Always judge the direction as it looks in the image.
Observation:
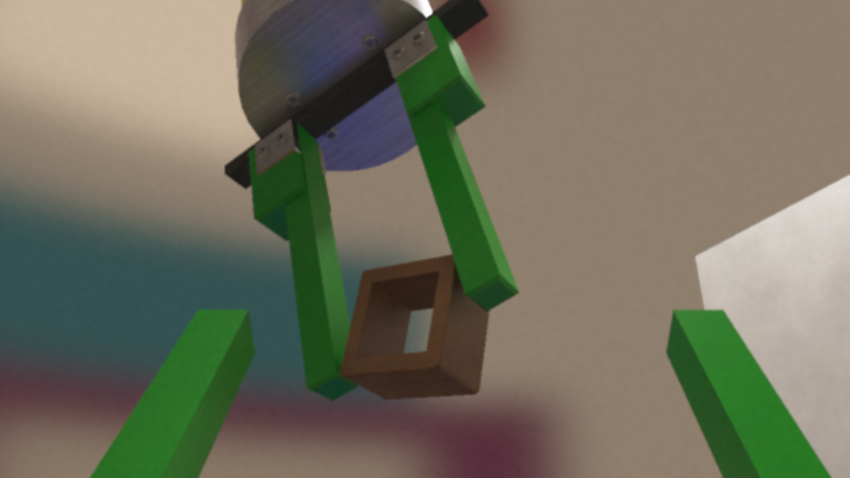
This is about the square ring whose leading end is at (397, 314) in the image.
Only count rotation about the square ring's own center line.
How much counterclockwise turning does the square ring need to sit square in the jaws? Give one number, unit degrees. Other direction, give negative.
25
